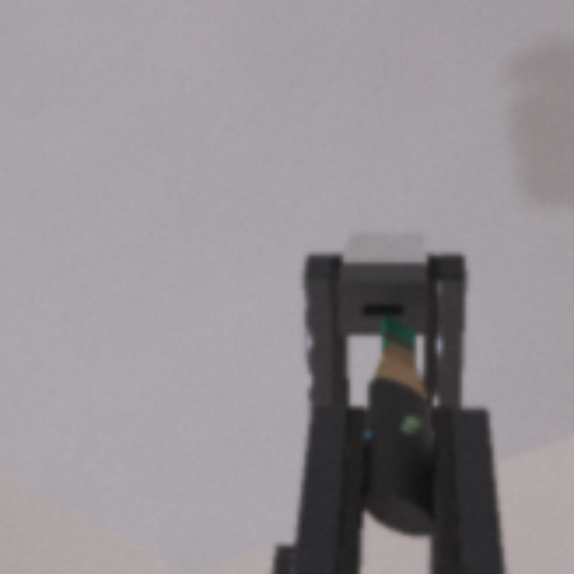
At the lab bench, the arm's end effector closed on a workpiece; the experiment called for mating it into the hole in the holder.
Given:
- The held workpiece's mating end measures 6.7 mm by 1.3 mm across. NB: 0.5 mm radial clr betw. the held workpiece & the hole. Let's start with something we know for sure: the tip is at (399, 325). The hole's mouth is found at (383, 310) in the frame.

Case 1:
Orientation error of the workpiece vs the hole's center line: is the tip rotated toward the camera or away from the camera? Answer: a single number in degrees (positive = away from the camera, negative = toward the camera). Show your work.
If it were straight, the workpiece would be seen about 22° from end-on
It's seen about 27° from end-on
Its rear end leans 27 - 22 = 5° away from the camera, so its tip points toward the camera
=> -5
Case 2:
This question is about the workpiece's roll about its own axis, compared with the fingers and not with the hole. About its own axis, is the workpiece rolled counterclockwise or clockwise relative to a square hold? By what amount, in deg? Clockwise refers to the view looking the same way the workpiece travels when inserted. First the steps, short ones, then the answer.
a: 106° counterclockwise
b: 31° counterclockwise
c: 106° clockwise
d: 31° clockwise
Across its tip, its midline runs from (383, 317) to (415, 334)
Square in the fingers, that would run from (380, 325) to (417, 325)
So it's rolled about 31° clockwise
=> d
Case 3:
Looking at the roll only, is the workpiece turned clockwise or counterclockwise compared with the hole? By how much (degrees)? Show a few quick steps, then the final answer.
Across its tip, its midline runs from (383, 317) to (415, 334)
Matched to the hole, that would run from (380, 325) to (417, 325)
So it's rolled about 31° clockwise
=> Clockwise, 31°
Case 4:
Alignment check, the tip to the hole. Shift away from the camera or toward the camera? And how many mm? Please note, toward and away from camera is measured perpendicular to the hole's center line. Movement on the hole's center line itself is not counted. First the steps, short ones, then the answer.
Tip at (399, 325), hole at (383, 310)
Gap along the axis ≈ 3.6 mm
Pushed straight in, it lands at (399, 318)
Its miss has a component of 8.1 px away from the camera
Scale that way ≈ 5.11 px/mm
Offset = 8.1 / 5.11 = 1.6 mm
=> Toward, 1.6 mm
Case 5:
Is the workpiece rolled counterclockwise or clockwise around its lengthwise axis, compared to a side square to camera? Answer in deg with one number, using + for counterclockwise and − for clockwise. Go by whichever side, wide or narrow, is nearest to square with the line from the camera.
-31
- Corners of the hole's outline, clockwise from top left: (362, 304), (404, 304), (404, 315), (362, 315)
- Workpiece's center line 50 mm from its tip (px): (399, 486)
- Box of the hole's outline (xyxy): [362, 304, 404, 315]
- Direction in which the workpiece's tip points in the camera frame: [0.00, -0.48, 0.88]
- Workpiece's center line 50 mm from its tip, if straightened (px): (398, 457)
